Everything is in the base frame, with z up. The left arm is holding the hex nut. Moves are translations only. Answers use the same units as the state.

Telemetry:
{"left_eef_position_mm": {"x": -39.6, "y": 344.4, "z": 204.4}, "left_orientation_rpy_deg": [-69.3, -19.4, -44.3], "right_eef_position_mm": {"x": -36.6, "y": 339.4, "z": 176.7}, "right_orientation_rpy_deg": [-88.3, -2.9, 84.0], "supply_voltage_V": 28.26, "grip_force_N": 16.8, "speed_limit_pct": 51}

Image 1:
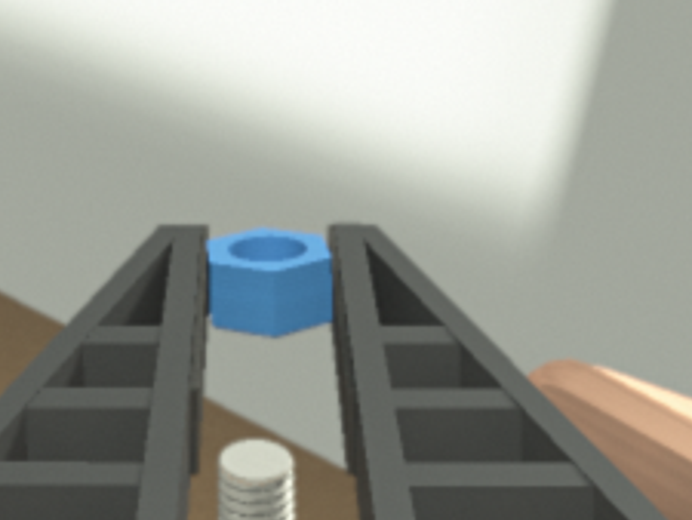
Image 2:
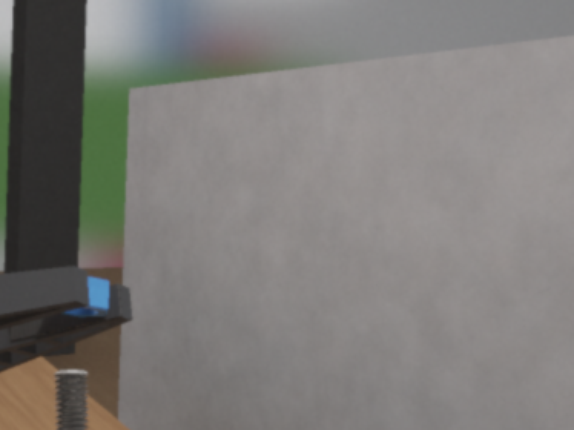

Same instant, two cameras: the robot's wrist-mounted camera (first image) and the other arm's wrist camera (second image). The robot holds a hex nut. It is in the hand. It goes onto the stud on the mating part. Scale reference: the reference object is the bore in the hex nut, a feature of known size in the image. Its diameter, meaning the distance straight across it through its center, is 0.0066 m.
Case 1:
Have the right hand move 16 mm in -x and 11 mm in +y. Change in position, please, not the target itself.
{"x": -16.0, "y": 11.0, "z": 0.0}
